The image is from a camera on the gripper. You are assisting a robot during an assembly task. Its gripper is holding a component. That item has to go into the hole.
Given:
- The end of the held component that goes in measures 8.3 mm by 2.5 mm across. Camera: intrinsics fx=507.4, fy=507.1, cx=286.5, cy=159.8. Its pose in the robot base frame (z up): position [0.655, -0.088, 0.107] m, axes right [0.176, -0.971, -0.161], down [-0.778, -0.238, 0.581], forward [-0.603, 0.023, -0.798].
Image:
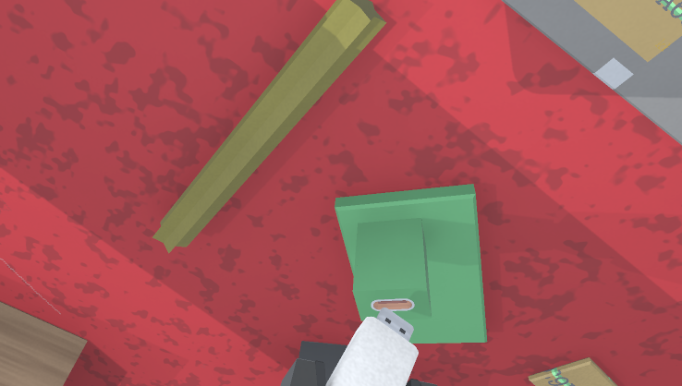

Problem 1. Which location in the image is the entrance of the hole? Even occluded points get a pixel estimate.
[392, 305]
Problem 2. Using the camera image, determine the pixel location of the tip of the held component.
[397, 319]
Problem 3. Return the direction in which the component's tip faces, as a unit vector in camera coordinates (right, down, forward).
[0.48, -0.41, 0.77]
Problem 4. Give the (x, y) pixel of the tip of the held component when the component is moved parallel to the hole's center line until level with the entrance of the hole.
[397, 304]
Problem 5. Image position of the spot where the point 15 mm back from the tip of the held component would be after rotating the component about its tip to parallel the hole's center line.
[398, 380]
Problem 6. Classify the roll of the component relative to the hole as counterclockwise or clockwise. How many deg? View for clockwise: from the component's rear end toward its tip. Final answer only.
Clockwise, 34°
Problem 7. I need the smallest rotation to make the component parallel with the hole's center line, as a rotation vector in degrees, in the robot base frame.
[21, -4, 0]
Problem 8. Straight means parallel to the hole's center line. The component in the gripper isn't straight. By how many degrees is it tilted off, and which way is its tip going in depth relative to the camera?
10°, tip away from the camera
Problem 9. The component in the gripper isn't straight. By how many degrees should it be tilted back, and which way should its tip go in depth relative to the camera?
10°, tip toward the camera
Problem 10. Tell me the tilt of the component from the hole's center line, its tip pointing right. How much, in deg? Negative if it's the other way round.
19
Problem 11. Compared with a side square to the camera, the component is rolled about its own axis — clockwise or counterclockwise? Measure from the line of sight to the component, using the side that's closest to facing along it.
Clockwise
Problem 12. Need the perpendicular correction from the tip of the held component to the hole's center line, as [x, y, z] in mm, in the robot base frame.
[-0.5, 1.0, 0.0]
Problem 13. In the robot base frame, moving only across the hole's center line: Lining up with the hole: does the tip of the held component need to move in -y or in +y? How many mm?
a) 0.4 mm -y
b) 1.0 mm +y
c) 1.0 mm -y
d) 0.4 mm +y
b
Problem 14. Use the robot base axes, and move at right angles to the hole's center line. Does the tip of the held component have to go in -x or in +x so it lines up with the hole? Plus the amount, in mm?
-x, 0.5 mm
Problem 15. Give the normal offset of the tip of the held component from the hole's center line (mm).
1.1 mm
